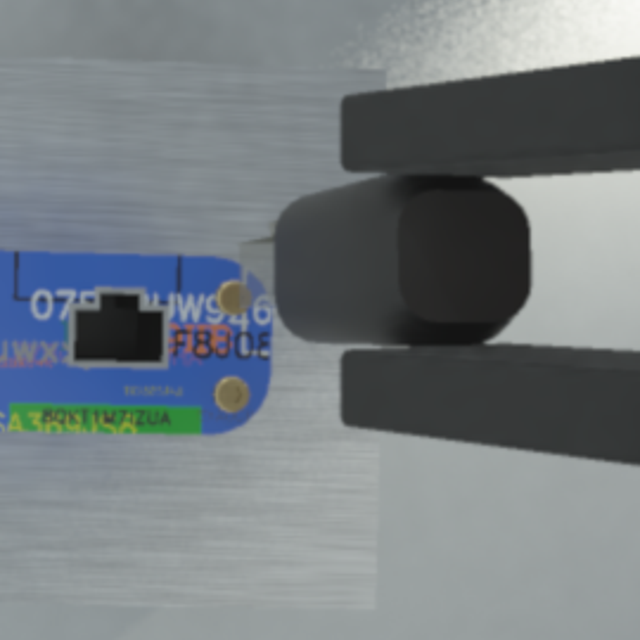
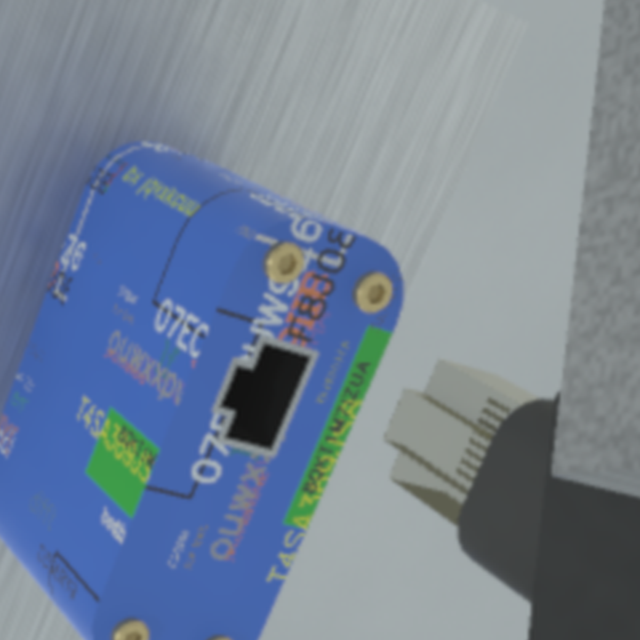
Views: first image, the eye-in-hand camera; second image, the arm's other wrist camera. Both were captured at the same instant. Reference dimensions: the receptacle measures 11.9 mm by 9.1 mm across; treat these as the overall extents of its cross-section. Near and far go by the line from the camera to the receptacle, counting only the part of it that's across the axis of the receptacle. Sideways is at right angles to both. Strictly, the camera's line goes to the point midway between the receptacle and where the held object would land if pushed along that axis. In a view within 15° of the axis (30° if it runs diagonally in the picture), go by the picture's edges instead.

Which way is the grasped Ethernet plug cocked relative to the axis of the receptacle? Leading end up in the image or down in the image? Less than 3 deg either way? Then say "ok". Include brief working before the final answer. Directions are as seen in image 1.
Leading end at (292, 274)
30 mm back along its center line: (418, 261)
If it were straight, that would be at (416, 274)
The difference has a component of 13.5 px up in the image
At about 11.98 px/mm, that's 13.5 / 11.98 = 1.1 mm
Its rear end leans asin(1.1 / 30) = 2° that way, so its leading end points down in the image
So: ok
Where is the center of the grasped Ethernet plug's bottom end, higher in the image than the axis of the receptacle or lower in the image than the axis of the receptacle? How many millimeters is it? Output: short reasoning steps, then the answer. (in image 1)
Leading end at (292, 274), receptacle at (118, 335)
Gap along the axis ≈ 39.2 mm
Pushed straight in, it lands at (191, 274)
Its miss has a component of 61.0 px up in the image
Scale that way ≈ 7.58 px/mm
Offset = 61.0 / 7.58 = 8.0 mm
So: higher, 8.0 mm
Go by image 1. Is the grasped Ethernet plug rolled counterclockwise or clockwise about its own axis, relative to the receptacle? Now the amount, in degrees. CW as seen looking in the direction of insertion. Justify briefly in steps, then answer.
Across its leading end, its midline runs from (292, 232) to (293, 316)
Matched to the receptacle, that would run from (293, 232) to (292, 316)
So it's rolled about 1° counterclockwise
So: counterclockwise, 1 deg
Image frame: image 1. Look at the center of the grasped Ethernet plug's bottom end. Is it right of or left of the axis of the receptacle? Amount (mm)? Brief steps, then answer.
Leading end at (292, 274), receptacle at (118, 335)
Gap along the axis ≈ 39.2 mm
Pushed straight in, it lands at (191, 274)
Its miss has a component of 72.6 px right
Scale that way ≈ 7.49 px/mm
Offset = 72.6 / 7.49 = 9.7 mm
So: right, 9.7 mm
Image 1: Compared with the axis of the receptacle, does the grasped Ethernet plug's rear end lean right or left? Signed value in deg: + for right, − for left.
0
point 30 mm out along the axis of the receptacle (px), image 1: (178, 347)
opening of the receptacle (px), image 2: (267, 397)
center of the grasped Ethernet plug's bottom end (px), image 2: (440, 425)
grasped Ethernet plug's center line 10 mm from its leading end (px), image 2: (504, 465)
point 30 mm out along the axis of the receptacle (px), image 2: (411, 498)
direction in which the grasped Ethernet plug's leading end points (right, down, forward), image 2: [-0.33, -0.41, 0.85]
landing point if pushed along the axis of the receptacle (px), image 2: (240, 301)
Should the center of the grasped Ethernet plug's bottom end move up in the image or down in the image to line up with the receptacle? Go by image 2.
down
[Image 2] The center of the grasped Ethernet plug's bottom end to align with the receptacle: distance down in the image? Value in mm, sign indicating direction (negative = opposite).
7.2
